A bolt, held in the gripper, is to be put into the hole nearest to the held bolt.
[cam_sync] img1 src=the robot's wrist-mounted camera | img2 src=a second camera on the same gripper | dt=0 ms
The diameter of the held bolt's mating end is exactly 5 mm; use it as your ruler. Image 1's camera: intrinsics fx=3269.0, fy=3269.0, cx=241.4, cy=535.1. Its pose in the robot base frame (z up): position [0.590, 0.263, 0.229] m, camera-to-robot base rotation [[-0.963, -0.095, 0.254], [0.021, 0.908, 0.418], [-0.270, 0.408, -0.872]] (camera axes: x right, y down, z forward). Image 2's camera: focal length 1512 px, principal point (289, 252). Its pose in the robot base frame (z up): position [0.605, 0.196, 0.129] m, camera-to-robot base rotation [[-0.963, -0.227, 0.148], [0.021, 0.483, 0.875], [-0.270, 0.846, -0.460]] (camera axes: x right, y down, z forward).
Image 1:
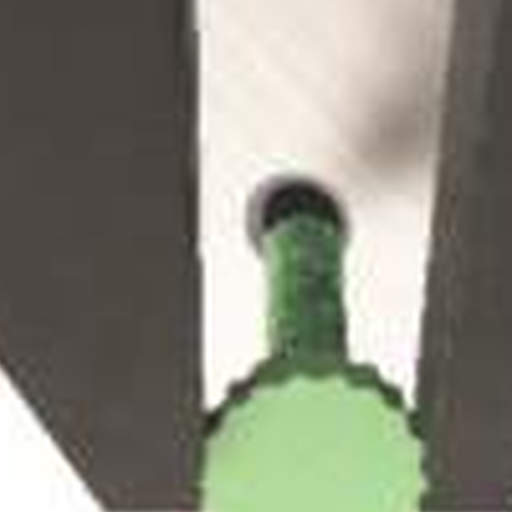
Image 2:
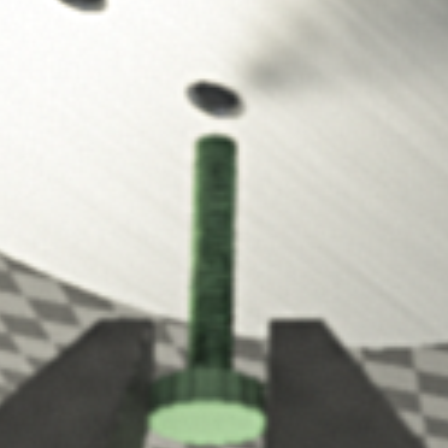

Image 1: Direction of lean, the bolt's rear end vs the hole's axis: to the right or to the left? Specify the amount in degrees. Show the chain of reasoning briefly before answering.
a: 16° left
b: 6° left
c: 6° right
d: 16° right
Tip at (302, 251)
30 mm back along its center line: (312, 465)
If it were straight, that would be at (159, 439)
The difference has a component of 148.2 px to the right
At about 18.32 px/mm, that's 148.2 / 18.32 = 8.1 mm
Its rear end leans asin(8.1 / 30) = 16° that way, so its tip points to the left
Final answer: d

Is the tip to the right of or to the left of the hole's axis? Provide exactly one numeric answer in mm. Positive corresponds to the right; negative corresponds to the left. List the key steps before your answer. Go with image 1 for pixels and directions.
Tip at (302, 251), hole at (298, 225)
Gap along the axis ≈ 5.5 mm
Pushed straight in, it lands at (325, 221)
Its miss has a component of 27.4 px to the right
Scale that way ≈ 15.55 px/mm
Offset = 27.4 / 15.55 = 1.8 mm
Final answer: 1.8
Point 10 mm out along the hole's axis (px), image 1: (255, 279)
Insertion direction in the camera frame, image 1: [0.27, -0.41, 0.87]
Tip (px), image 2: (215, 143)
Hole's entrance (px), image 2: (215, 100)
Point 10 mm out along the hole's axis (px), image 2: (187, 175)
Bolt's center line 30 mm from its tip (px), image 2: (209, 407)
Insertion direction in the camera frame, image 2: [0.27, -0.85, 0.46]
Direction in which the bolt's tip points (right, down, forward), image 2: [0.00, -0.89, 0.45]
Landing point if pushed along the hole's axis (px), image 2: (230, 101)

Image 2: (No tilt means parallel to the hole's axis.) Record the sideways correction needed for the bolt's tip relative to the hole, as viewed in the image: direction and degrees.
Right, 16°
